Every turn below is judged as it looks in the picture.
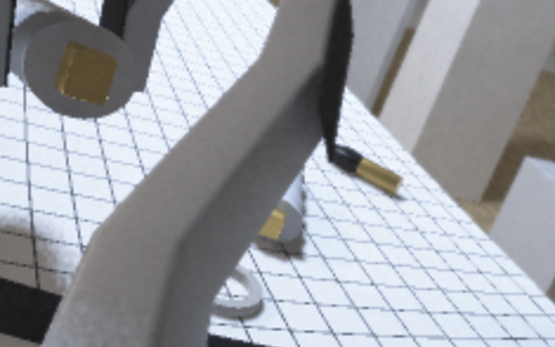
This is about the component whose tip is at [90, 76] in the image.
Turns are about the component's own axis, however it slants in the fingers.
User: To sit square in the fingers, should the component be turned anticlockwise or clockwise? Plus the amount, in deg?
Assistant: anticlockwise, 14.3°

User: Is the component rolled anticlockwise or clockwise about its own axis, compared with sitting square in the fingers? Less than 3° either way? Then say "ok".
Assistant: clockwise
